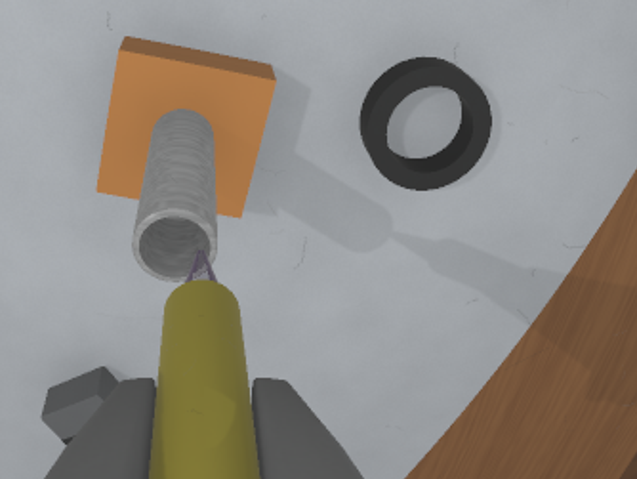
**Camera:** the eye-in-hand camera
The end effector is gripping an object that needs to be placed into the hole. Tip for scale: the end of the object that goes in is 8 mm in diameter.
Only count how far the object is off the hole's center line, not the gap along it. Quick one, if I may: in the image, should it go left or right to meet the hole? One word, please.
left

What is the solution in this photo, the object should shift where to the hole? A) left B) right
A

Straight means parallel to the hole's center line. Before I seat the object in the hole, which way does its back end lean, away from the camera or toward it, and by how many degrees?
Toward the camera, by 8.9 degrees.
